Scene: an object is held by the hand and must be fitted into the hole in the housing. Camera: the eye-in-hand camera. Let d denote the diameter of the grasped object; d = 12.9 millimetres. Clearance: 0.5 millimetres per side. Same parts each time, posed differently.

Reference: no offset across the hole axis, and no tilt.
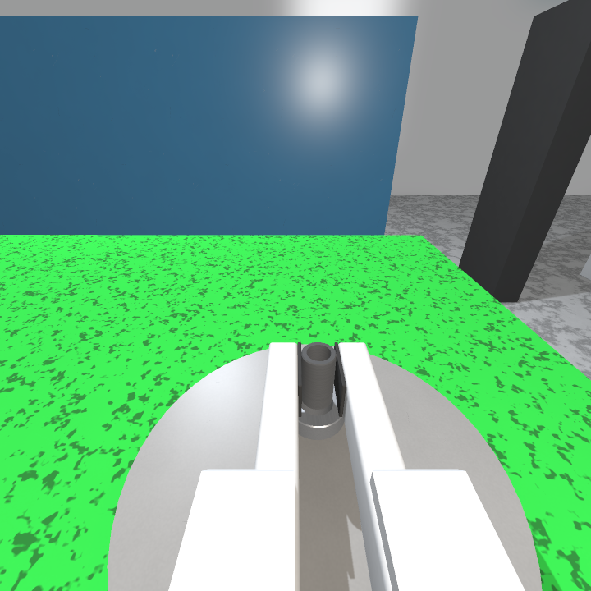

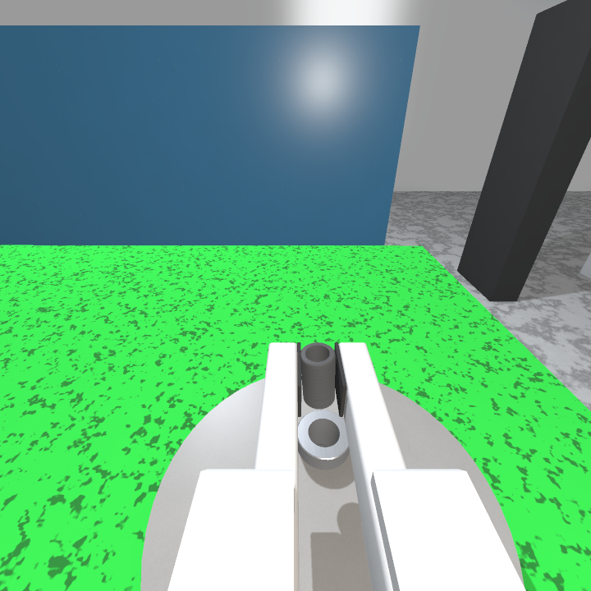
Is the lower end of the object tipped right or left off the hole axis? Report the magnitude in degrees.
Right, 4°
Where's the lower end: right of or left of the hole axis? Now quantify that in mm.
Left, 3 mm
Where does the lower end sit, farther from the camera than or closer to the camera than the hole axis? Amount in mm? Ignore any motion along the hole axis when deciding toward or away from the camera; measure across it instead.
Farther, 1 mm
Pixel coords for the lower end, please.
(319, 395)
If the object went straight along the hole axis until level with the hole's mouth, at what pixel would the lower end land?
(316, 430)
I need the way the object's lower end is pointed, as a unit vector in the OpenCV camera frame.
[0.07, 0.86, 0.51]

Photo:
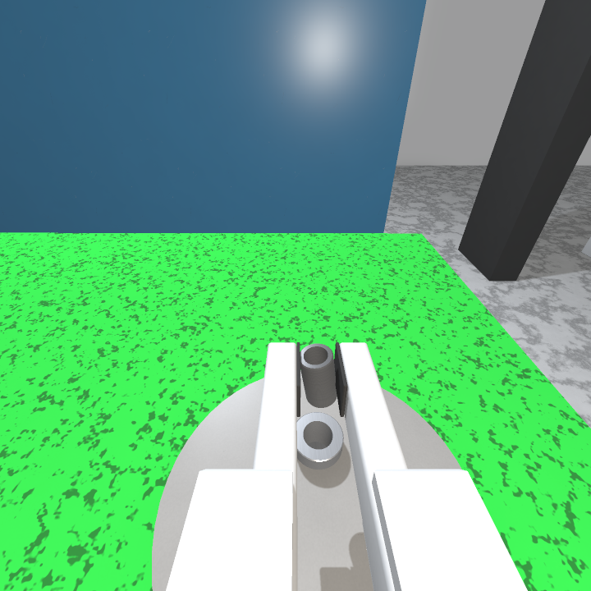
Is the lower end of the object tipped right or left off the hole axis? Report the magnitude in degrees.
Right, 8°
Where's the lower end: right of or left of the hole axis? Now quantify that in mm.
0 mm
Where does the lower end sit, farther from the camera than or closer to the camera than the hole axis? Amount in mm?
0 mm
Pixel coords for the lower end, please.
(321, 394)
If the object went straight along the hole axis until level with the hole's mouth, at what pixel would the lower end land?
(318, 434)
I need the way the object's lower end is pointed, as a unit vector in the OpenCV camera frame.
[0.14, 0.81, 0.57]

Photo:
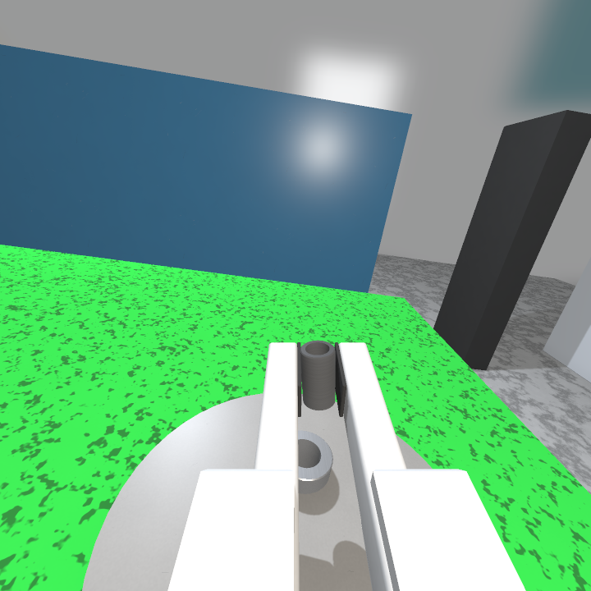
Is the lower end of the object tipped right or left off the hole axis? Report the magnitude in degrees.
Right, 11°
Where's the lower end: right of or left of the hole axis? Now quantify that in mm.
Right, 1 mm
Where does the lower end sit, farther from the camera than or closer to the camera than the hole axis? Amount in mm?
Farther, 3 mm
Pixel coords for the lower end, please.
(319, 398)
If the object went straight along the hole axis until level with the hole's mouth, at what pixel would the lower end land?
(308, 448)
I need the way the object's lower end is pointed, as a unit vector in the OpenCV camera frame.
[0.05, 0.93, 0.35]

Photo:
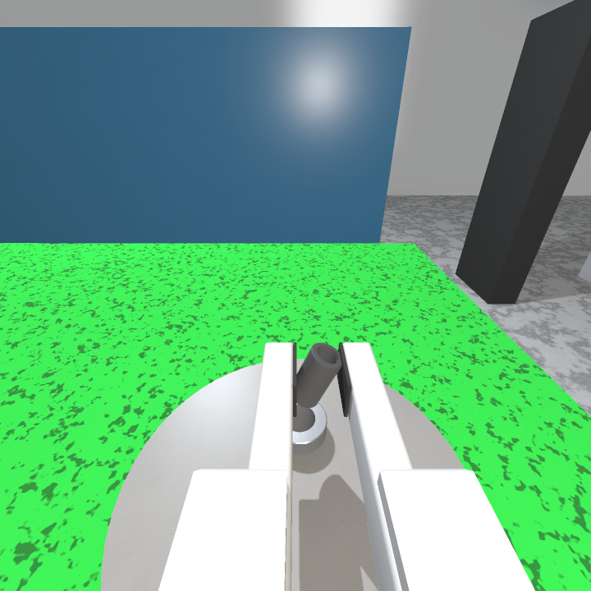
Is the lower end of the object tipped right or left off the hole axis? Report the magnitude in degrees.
Left, 21°
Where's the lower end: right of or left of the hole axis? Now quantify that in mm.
Right, 2 mm
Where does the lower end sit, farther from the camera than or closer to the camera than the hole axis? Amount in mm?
Closer, 1 mm
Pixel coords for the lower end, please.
(304, 394)
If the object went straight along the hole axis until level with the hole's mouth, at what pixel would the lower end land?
(303, 420)
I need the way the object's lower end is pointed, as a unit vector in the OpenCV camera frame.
[-0.36, 0.80, 0.48]

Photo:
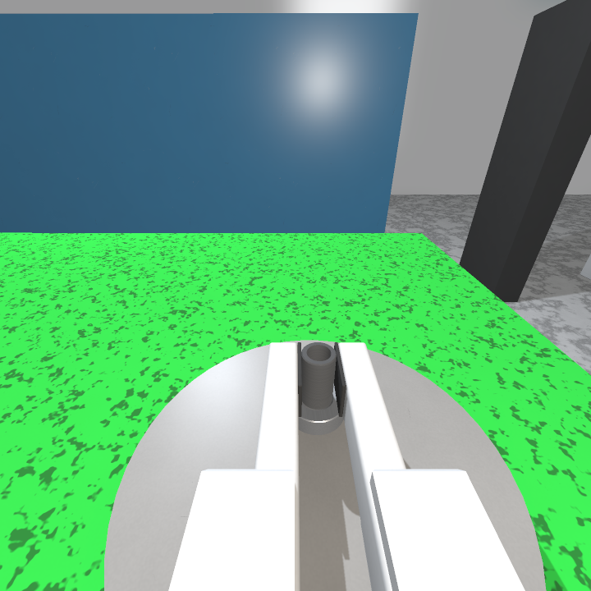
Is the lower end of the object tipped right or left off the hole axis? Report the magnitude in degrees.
0°
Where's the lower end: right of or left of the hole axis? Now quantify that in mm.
0 mm
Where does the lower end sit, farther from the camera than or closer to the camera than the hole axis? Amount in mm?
0 mm
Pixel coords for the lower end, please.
(316, 396)
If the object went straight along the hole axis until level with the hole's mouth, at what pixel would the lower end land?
(316, 396)
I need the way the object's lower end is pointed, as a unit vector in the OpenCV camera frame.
[0.00, 0.87, 0.50]

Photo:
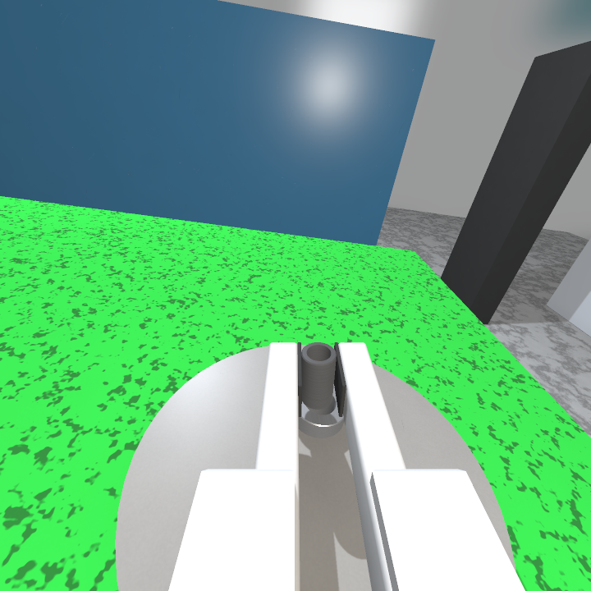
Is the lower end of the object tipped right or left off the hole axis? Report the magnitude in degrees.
Right, 8°
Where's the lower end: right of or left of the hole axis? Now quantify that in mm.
Left, 2 mm
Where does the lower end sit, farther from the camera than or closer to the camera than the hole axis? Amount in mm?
Closer, 4 mm
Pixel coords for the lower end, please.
(316, 396)
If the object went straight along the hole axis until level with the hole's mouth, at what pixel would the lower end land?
(313, 407)
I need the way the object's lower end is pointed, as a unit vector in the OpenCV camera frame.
[0.00, 0.87, 0.50]
